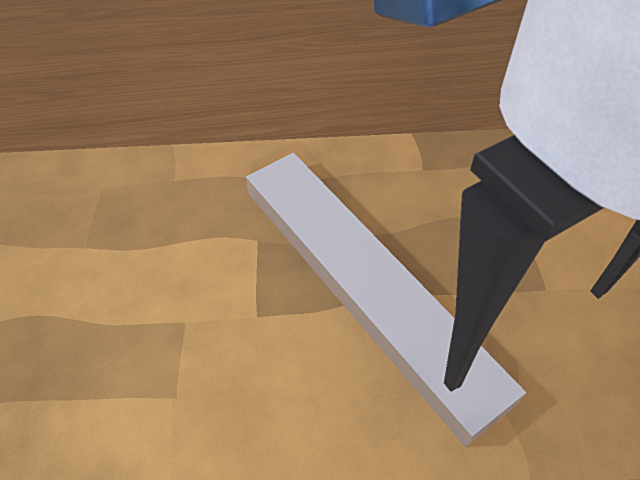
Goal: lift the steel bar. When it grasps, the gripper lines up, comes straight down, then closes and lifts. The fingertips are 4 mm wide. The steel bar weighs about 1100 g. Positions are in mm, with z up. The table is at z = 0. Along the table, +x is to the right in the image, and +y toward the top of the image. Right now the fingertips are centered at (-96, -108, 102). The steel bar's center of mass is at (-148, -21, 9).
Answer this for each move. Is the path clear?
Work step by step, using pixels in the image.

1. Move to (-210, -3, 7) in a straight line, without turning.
Path of the gripper's tip: (528, 336) to (266, 256)
Height above the table: 102 mm to 7 mm
After 163 mm, a finger hits the steel bar at (333, 233).
Answer: No
